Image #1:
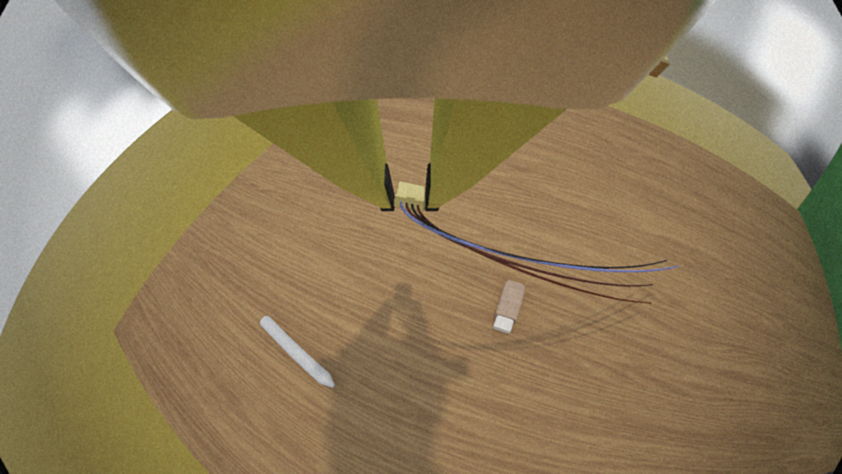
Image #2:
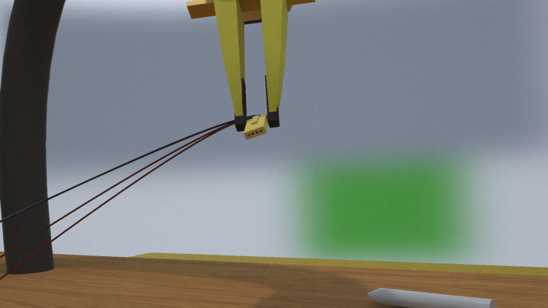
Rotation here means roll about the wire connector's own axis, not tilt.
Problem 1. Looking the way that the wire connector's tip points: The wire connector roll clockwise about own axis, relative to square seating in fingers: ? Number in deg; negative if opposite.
13

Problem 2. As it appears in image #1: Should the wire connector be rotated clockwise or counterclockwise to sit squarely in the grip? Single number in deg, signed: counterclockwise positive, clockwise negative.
13

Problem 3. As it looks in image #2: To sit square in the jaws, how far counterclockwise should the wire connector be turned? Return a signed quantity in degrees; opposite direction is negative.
-13
